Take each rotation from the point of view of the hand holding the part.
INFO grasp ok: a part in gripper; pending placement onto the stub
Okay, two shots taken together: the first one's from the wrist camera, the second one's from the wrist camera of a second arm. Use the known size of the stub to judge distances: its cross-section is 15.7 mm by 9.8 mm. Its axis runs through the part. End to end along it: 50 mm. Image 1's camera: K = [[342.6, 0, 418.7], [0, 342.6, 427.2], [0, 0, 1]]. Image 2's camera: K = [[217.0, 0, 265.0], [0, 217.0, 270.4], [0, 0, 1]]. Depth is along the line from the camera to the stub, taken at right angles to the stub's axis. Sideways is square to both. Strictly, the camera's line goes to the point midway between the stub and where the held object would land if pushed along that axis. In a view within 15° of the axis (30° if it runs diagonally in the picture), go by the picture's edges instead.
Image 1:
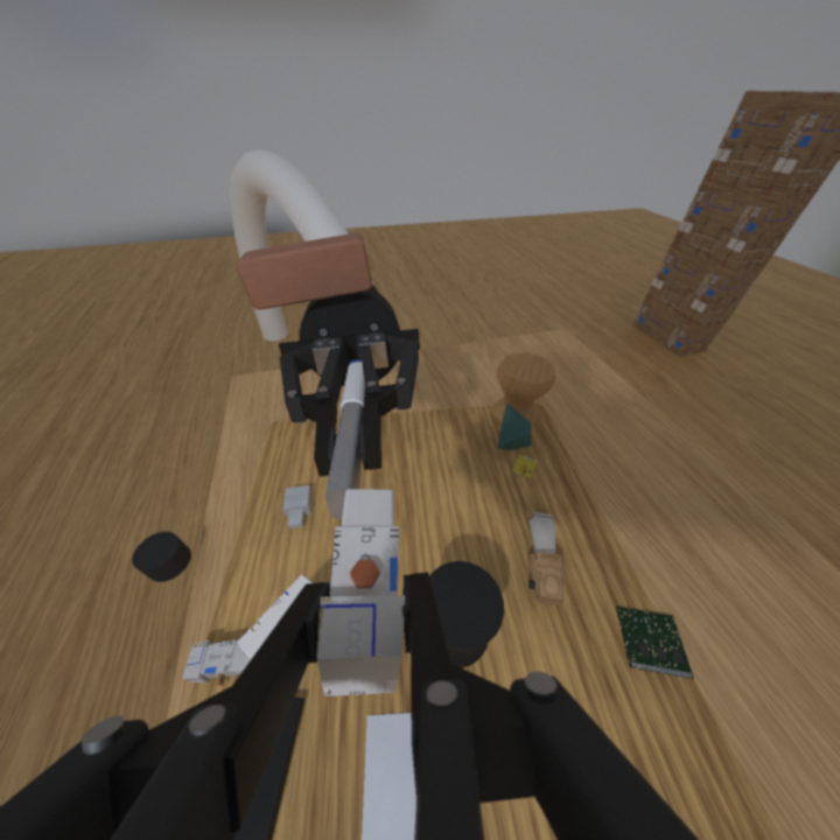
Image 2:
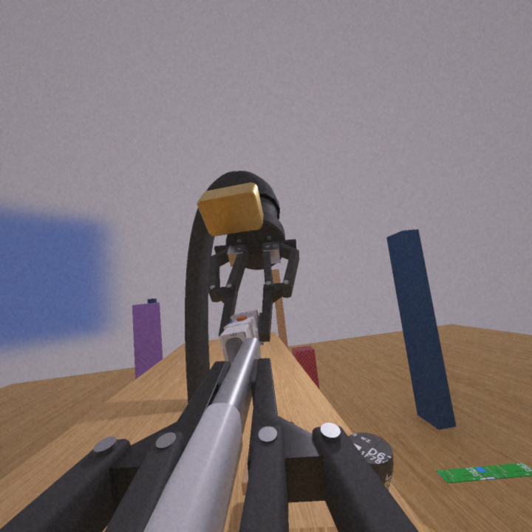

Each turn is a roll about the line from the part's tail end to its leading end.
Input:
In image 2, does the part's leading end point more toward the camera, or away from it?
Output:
toward

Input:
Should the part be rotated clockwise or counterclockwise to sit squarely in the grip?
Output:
counterclockwise
